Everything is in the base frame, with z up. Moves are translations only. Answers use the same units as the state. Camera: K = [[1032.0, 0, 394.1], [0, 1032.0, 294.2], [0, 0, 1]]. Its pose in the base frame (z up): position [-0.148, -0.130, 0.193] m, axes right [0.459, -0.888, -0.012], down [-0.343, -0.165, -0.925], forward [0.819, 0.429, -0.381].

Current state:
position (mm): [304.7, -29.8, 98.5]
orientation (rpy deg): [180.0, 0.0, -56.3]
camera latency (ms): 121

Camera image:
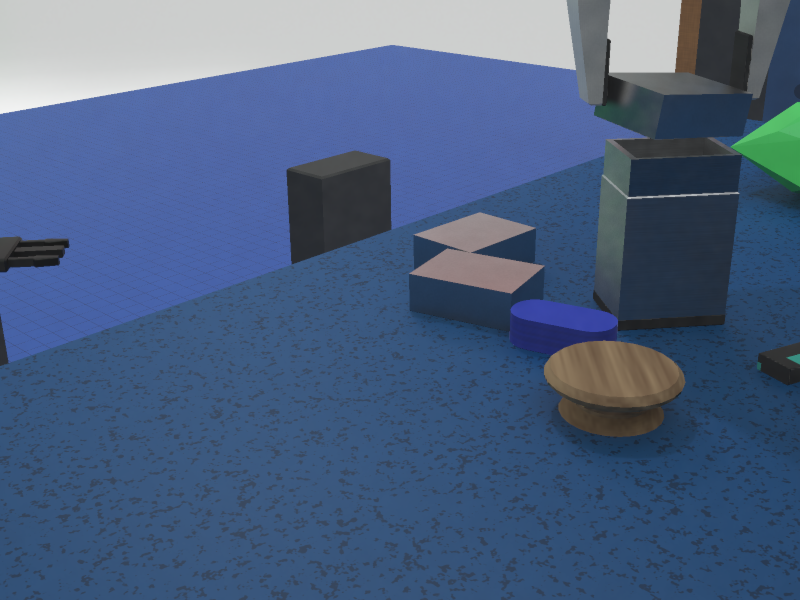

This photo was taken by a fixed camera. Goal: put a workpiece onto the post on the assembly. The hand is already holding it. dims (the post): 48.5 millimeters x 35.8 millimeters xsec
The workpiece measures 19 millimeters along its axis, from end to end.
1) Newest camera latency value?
121 ms
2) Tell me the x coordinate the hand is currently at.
304.7 mm
